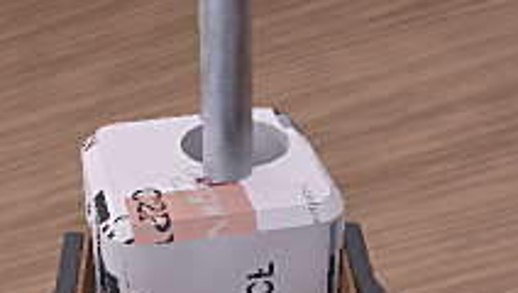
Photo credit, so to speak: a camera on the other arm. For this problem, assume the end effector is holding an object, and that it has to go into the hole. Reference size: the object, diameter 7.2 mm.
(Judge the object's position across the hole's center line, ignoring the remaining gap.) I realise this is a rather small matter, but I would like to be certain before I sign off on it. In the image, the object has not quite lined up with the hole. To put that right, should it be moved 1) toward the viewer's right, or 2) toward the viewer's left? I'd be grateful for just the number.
1
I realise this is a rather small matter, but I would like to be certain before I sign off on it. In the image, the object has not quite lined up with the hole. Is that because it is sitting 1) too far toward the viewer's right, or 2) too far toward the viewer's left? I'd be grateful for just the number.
2
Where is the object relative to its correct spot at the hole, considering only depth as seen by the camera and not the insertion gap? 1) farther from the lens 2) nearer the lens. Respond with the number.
2
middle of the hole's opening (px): [235, 142]
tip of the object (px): [228, 170]
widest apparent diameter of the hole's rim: 109 px
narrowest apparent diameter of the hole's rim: 50 px
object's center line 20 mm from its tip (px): [226, 41]
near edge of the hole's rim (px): [235, 168]
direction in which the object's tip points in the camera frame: [0.03, 0.85, 0.52]
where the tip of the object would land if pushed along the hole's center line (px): [228, 180]
